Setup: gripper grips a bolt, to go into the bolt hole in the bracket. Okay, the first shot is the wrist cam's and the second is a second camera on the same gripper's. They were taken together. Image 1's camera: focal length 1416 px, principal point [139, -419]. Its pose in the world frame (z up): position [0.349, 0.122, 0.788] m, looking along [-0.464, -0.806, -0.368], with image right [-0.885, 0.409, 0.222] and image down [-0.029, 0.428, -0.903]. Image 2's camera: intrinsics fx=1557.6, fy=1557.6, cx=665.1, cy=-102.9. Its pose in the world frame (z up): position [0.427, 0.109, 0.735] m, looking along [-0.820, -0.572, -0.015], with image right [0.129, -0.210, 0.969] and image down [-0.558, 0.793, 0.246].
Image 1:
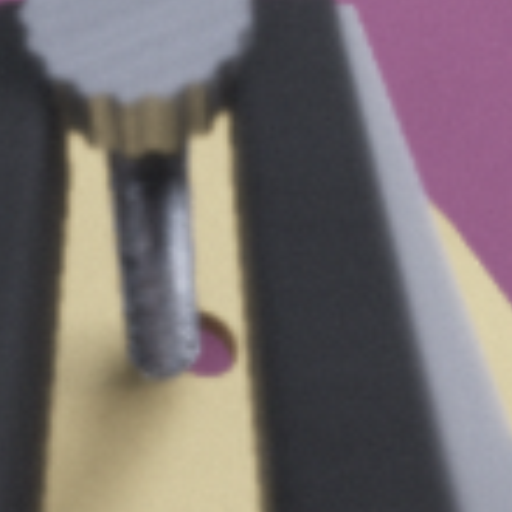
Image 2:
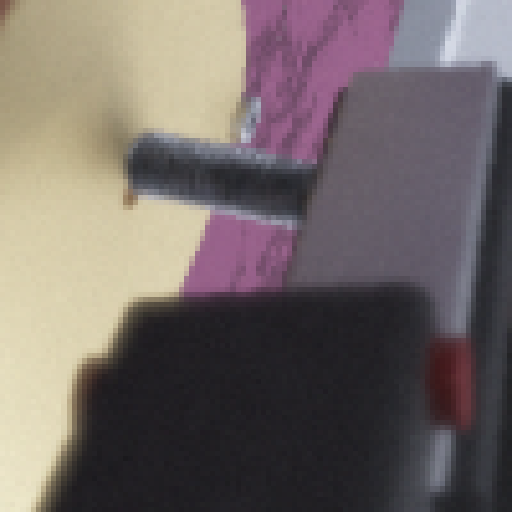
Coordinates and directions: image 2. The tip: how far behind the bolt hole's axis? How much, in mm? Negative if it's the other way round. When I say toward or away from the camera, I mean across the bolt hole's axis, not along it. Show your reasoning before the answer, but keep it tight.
Image 2: tip at [143, 161], bolt hole at [138, 175]
Image 1: tip at [162, 344], bolt hole at [200, 342]
Let g be the gap along the axis, d the offset away from image 2's camera, and s the offset downward in image 2
s ≈ -1.3 mm
In image 2 it looks 0.0 mm out along the axis: 0.96 g + 0.28 d = 0.0
In image 1 it looks -1.3 mm out along the axis: 0.67 g + 0.67 d - 0.33 s = -1.3
Solving: g = 1.1 mm, d = -3.6 mm
=> -3.6
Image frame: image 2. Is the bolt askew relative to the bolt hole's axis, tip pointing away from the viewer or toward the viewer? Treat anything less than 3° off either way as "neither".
away
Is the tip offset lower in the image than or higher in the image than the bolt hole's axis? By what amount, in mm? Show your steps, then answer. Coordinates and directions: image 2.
Tip at [143, 161], bolt hole at [138, 175]
Gap along the axis ≈ 1.1 mm
Pushed straight in, it lands at [131, 158]
Its miss has a component of 14.6 px toward the top of the picture
Scale that way ≈ 11.48 px/mm
Offset = 14.6 / 11.48 = 1.3 mm
=> higher, 1.3 mm
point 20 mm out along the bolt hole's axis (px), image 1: [263, 154]
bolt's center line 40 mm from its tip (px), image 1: [136, 15]
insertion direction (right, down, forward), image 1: [-0.22, 0.90, 0.37]
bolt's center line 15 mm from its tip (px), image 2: [287, 191]
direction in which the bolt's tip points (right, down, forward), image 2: [-0.94, -0.11, 0.33]
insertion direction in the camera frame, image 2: [-0.97, -0.25, 0.01]
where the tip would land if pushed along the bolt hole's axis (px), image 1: [159, 354]
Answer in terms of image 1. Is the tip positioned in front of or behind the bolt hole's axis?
in front
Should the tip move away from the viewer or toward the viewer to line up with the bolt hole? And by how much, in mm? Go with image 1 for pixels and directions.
away, 2.6 mm
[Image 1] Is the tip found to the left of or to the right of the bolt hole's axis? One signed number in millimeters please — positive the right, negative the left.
-2.8
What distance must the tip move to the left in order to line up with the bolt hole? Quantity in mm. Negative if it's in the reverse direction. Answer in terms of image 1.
-2.8
